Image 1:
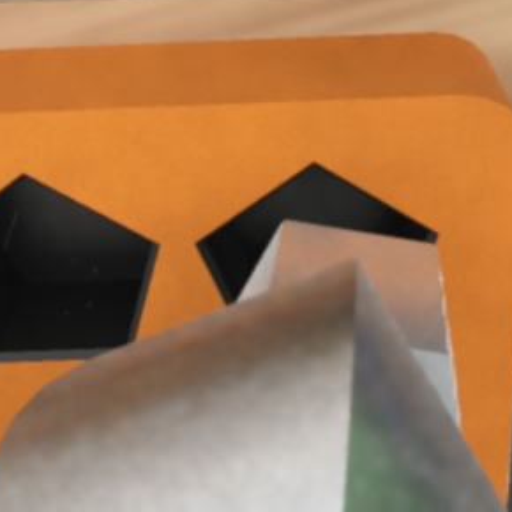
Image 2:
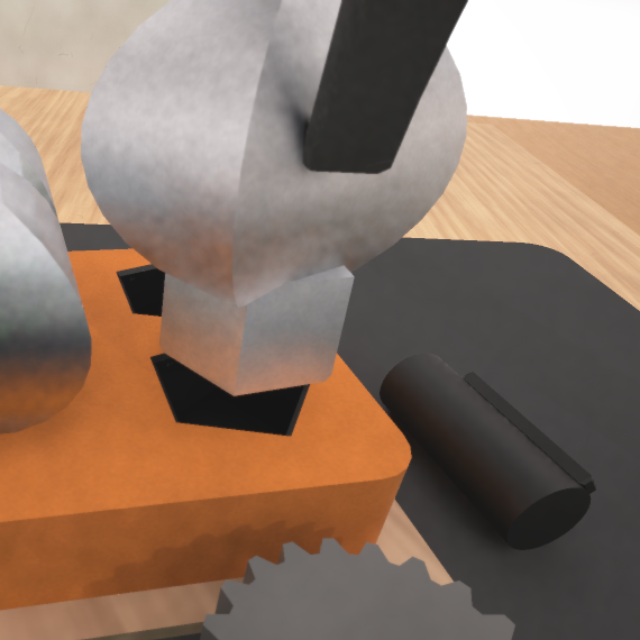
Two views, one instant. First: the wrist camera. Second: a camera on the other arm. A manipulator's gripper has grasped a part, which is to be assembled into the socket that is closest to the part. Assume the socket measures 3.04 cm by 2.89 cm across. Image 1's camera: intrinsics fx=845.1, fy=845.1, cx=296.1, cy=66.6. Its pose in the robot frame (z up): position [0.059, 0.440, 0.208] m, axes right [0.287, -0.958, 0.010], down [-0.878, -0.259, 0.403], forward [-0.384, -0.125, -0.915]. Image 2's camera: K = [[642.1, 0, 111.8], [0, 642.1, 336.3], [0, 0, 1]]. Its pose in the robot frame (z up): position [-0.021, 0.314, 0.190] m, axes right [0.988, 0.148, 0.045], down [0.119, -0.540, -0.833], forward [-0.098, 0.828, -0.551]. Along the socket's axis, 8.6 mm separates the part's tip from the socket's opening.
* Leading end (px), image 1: (343,311)
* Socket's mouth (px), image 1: (317,271)
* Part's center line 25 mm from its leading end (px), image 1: (332,476)
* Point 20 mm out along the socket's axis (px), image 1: (323,380)
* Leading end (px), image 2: (244,354)
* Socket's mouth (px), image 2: (231,382)
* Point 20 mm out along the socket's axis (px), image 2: (248,292)
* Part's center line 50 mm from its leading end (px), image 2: (291,57)
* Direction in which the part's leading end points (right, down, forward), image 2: [-0.04, 0.89, 0.46]
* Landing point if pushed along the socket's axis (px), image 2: (237,391)
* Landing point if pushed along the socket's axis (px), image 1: (339,269)

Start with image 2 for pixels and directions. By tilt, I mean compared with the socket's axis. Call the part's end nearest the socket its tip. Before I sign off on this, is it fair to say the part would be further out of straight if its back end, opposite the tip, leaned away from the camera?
Yes

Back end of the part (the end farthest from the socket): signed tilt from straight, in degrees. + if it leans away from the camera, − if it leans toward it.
6°

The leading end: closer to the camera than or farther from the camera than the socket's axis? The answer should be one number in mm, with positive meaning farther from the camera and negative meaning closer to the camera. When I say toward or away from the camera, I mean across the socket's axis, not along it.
-3

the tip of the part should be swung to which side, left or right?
left

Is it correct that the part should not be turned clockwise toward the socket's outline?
No

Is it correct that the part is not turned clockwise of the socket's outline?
Yes

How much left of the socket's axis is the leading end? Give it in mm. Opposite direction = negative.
-1

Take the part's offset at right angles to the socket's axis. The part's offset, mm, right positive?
1 mm

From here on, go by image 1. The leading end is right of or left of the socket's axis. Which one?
Right

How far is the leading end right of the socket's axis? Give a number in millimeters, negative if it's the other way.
+3
